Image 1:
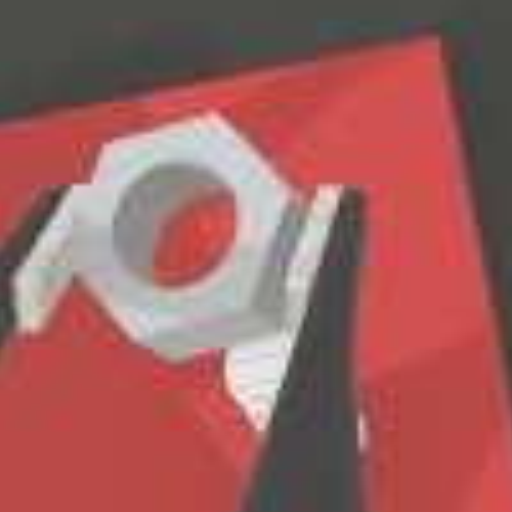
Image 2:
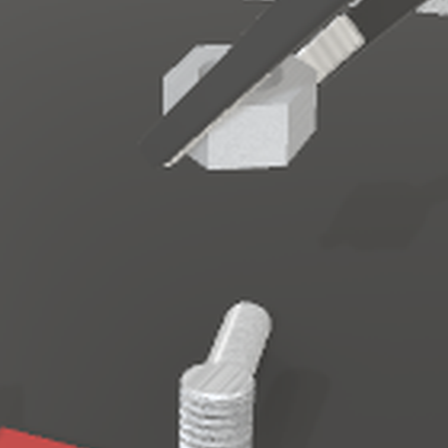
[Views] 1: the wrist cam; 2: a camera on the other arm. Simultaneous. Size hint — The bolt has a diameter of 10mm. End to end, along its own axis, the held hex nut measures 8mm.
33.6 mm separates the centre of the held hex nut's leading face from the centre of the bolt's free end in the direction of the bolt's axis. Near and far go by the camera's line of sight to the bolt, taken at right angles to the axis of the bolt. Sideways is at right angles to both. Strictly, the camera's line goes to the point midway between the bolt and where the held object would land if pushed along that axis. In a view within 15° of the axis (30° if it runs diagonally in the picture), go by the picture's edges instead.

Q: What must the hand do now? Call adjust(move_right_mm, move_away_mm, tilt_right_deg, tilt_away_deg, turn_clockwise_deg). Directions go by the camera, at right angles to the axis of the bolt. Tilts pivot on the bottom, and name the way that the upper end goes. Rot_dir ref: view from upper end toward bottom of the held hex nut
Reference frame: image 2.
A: adjust(-1.5, -0.3, 1, 10, 0)
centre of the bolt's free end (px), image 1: x=274, y=362
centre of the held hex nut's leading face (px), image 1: x=214, y=253
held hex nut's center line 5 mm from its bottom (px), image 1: x=191, y=236
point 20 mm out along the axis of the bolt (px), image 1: x=234, y=294
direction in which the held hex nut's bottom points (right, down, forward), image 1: [0.20, 0.33, 0.92]
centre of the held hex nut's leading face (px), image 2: x=239, y=136
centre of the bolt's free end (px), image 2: x=217, y=378
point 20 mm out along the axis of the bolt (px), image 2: x=222, y=238
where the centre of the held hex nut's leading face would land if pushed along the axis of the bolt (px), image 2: x=229, y=378
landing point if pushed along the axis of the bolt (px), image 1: x=285, y=374
